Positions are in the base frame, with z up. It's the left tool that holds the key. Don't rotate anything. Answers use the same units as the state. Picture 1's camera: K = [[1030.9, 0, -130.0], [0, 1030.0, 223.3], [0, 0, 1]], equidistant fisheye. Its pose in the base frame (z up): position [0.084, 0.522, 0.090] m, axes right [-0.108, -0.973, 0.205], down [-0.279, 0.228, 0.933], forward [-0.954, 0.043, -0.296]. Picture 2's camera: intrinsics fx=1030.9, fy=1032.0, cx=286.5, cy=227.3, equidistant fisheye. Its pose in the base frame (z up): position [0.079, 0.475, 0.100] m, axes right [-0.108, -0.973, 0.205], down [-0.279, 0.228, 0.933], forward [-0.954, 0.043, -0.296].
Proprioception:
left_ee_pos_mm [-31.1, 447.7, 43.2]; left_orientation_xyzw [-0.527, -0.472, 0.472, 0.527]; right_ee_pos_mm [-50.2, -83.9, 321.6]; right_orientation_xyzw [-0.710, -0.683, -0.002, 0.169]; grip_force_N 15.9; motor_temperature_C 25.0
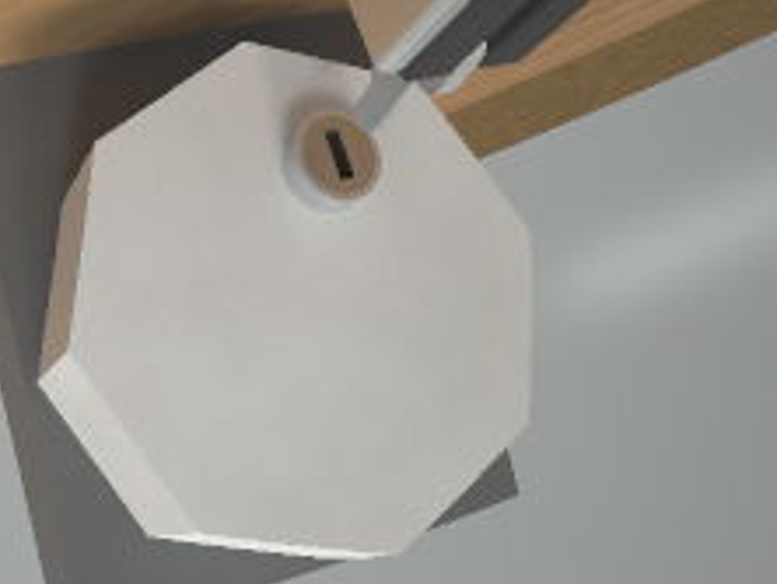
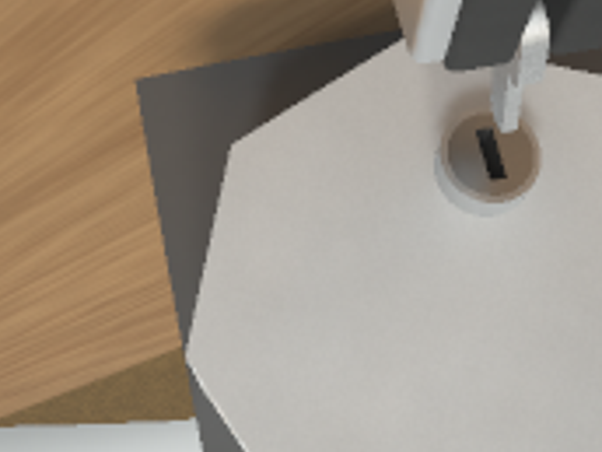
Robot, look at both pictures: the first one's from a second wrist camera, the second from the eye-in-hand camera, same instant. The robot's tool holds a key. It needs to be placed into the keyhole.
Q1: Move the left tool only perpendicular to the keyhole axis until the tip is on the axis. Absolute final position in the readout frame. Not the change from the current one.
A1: [-31.1, 447.7, 45.5]
